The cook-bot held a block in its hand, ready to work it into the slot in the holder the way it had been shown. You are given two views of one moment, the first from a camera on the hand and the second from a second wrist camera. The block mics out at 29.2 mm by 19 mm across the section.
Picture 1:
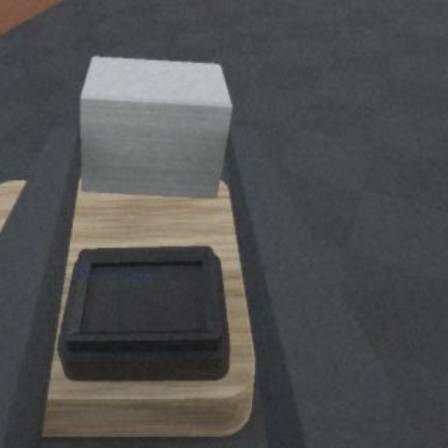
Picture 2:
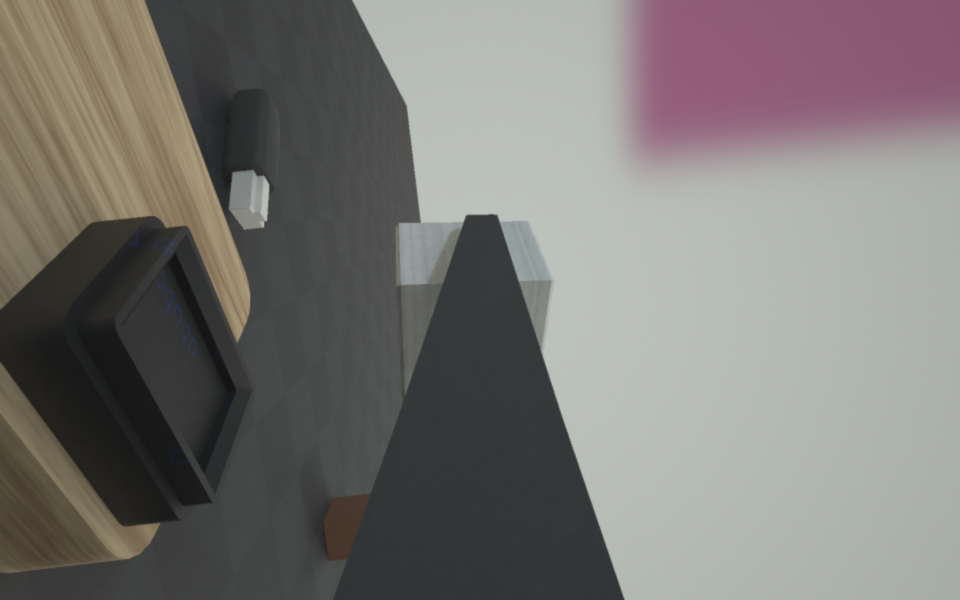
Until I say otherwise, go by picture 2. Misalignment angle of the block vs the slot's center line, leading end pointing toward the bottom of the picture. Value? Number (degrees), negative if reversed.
-4
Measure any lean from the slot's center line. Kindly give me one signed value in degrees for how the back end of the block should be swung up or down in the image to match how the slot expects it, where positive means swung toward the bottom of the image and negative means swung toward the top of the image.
-4°
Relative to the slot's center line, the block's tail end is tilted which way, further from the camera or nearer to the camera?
further
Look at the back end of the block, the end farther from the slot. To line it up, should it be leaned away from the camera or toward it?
Toward it
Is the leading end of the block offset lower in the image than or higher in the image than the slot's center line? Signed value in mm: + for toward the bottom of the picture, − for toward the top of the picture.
-3
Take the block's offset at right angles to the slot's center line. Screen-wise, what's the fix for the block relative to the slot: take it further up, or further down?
Take it further down on the screen.
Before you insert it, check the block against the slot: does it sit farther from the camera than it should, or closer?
Farther
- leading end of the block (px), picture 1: [149, 170]
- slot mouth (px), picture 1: [143, 289]
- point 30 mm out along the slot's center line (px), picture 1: [133, 200]
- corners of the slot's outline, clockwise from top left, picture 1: [90, 258], [201, 256], [206, 325], [78, 326]
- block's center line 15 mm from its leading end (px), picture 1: [154, 115]
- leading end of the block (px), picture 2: [398, 323]
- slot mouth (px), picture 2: [200, 363]
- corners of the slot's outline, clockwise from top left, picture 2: [187, 250], [246, 389], [214, 476], [134, 327]
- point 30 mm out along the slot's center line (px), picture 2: [391, 342]
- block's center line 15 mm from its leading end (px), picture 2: [483, 319]
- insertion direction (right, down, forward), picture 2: [-0.99, 0.11, -0.02]
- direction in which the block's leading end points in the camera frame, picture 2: [-0.99, 0.04, -0.14]
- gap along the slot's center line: 30 mm
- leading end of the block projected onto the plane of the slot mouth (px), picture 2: [225, 342]
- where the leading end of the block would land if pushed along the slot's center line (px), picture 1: [157, 258]
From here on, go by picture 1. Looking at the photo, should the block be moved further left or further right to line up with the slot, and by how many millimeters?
Further left, 4 mm
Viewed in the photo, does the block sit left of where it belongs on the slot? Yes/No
No
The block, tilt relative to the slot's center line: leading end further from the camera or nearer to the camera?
nearer
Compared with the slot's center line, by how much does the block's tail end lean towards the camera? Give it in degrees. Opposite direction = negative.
-2
